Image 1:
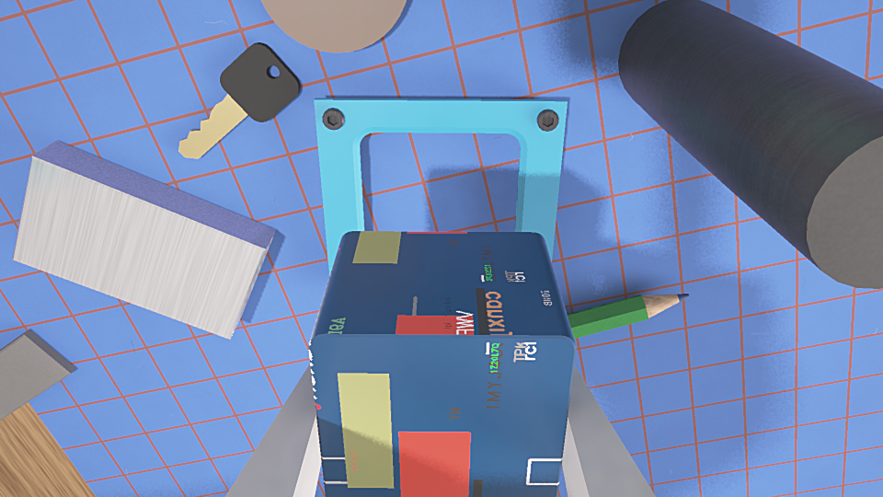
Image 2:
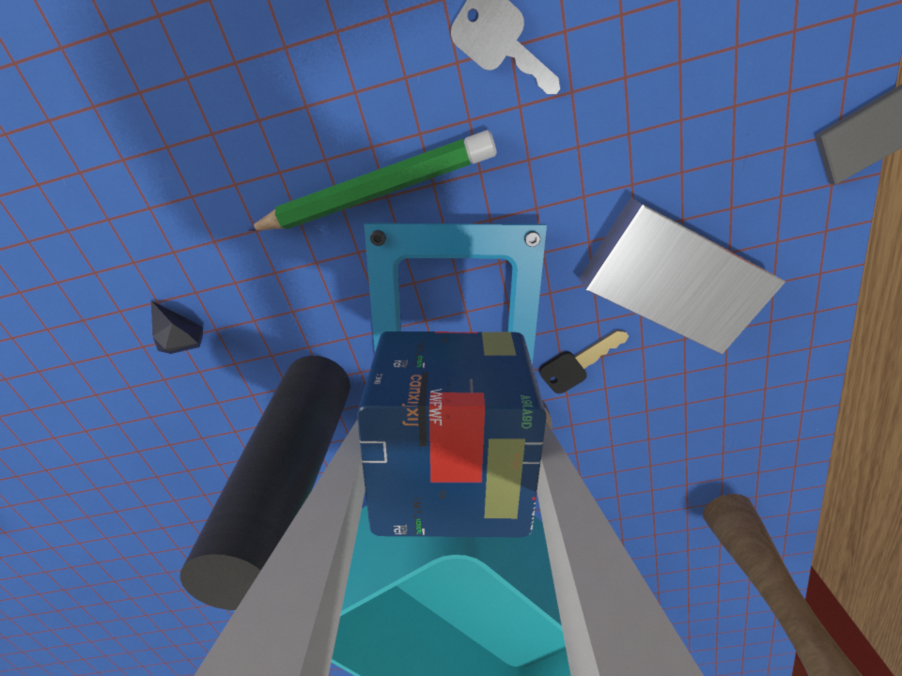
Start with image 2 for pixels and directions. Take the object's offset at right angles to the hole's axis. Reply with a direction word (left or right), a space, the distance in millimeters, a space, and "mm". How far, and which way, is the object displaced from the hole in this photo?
left 1.2 mm

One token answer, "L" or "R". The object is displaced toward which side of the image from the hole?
L

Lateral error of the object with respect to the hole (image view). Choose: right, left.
Left
